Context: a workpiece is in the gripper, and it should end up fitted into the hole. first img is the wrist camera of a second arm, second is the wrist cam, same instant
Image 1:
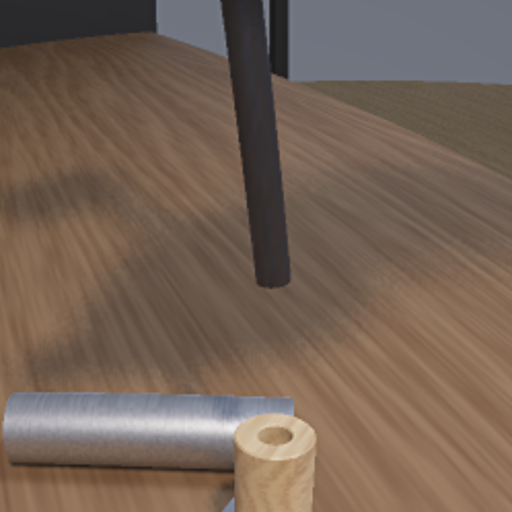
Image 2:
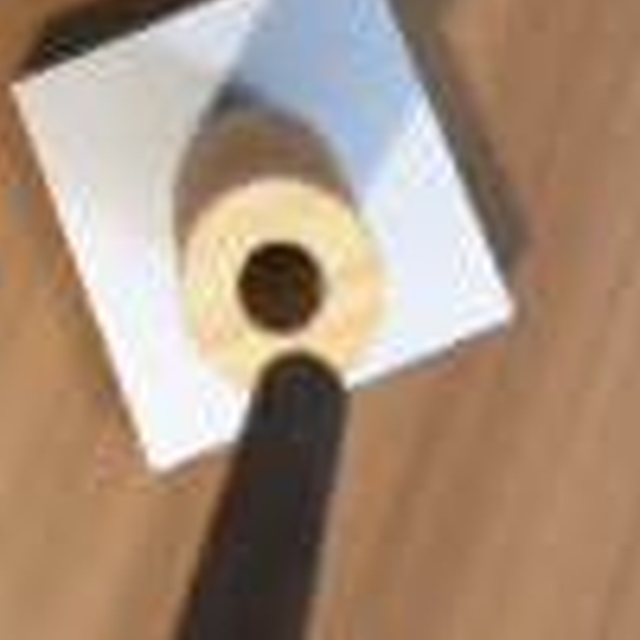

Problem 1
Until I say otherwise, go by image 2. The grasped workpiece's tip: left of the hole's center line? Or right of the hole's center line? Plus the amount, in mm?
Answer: left, 1 mm
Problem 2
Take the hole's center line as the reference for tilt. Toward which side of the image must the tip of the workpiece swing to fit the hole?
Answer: Left
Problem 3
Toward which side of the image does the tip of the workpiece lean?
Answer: Right
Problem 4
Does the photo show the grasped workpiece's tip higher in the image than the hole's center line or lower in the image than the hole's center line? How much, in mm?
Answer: higher, 1 mm
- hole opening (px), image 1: (274, 434)
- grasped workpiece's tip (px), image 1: (273, 280)
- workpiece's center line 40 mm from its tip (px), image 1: (250, 69)
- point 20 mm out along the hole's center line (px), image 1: (277, 348)
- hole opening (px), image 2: (281, 287)
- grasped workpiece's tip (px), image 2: (300, 401)
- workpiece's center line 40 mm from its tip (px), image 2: (245, 619)
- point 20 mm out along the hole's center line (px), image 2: (296, 352)
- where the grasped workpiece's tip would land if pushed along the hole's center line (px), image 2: (272, 280)
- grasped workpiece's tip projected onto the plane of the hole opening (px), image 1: (270, 434)
